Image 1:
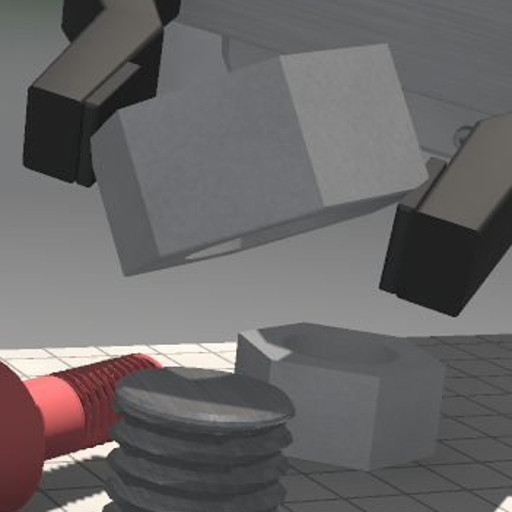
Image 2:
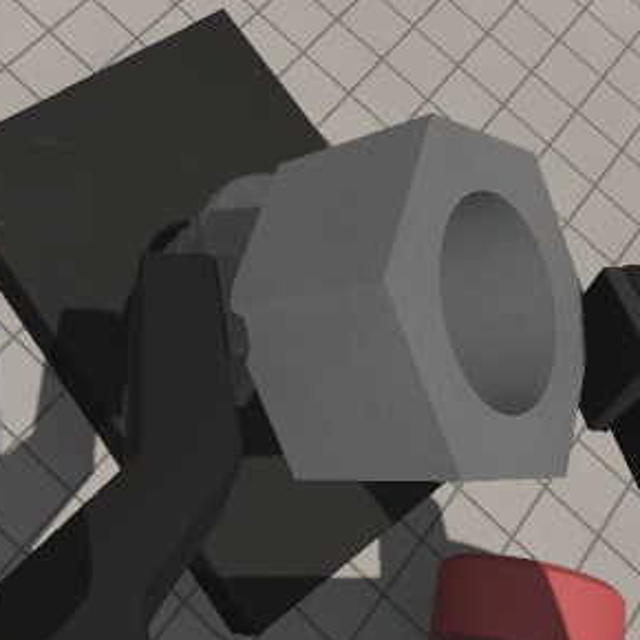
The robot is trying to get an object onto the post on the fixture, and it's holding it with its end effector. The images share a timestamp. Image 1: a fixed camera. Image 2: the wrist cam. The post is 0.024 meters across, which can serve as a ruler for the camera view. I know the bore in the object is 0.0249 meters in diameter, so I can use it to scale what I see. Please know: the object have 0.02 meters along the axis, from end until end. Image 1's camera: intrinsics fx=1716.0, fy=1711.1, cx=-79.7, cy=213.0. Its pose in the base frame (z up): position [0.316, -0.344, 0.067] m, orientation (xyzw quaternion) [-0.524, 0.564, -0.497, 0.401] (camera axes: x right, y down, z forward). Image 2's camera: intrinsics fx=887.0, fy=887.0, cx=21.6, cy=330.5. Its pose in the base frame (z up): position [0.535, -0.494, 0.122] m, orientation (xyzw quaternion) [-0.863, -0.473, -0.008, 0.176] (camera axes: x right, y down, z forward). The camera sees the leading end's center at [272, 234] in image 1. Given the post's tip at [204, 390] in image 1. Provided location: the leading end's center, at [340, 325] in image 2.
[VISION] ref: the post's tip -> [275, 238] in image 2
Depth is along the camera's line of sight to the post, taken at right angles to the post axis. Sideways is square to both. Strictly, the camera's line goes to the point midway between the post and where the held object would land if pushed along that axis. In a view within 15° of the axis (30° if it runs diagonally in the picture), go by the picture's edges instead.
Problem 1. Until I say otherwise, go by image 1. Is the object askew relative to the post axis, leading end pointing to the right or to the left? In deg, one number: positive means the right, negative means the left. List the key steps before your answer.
Leading end at [272, 234]
20 mm back along its center line: [232, 97]
If it were straight, that would be at [288, 90]
The difference has a component of 55.3 px to the left
At about 7.38 px/mm, that's 55.3 / 7.38 = 7.5 mm
Its tail end leans asin(7.5 / 20) = 22° that way, so its leading end points to the right
So: 22
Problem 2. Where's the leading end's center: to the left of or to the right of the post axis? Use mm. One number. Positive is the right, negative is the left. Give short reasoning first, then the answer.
Leading end at [272, 234], post at [204, 390]
Gap along the axis ≈ 18.1 mm
Pushed straight on, it lands at [259, 360]
Its miss has a component of 51.0 px to the right
Scale that way ≈ 7.52 px/mm
Offset = 51.0 / 7.52 = 6.8 mm
So: 6.8
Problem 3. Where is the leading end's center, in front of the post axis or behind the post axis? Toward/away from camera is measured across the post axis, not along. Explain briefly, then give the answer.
Image 1: leading end at [272, 234], post at [204, 390]
Image 2: leading end at [340, 325], post at [275, 238]
Let g be the gap along the axis, d the offset away from image 1's camera, and s the offset to the right in image 1
s ≈ 6.8 mm
In image 1 it looks 22.5 mm out along the axis: 0.96 g + 0.27 d = 22.5
In image 2 it looks 13.8 mm across the axis (down is positive): 0.89 d - 0.45 s = 13.8
Solving: g = 18.1 mm, d = 18.9 mm
So: Behind
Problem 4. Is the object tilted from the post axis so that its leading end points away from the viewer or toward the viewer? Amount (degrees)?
14° toward
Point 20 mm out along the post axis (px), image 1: [219, 240]
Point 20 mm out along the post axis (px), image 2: [343, 179]
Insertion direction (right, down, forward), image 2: [-0.18, 0.30, 0.94]
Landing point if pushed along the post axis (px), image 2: [276, 362]
